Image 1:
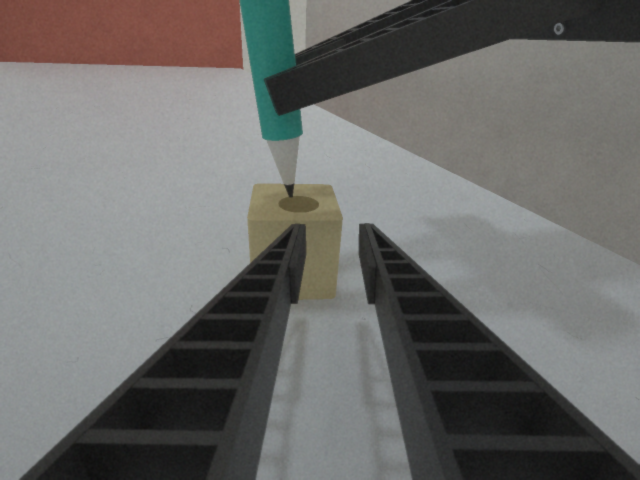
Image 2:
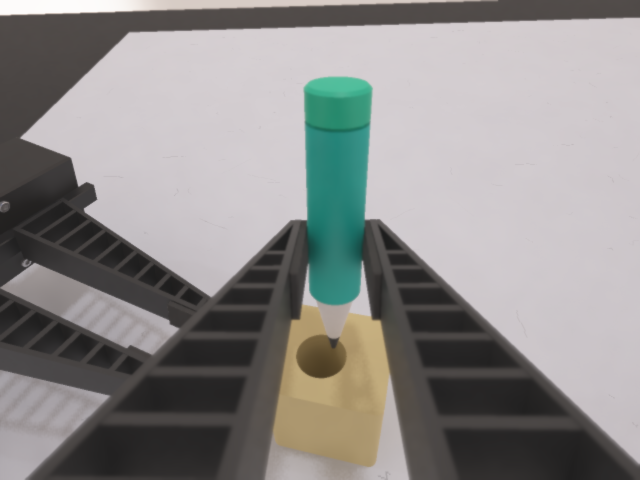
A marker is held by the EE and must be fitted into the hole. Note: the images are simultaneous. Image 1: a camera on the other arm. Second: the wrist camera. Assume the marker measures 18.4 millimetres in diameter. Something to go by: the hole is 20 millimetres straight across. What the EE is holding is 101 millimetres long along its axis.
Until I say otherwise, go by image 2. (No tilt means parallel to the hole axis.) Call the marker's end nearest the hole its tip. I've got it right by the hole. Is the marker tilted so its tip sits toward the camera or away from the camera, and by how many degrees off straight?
Tip toward the camera, 8°

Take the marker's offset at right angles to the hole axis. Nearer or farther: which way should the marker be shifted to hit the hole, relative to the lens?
Nearer

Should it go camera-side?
Yes.

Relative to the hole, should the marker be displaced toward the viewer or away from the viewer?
Toward the viewer

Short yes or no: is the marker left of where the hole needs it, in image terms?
No

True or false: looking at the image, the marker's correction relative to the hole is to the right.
False

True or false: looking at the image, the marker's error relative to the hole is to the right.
True
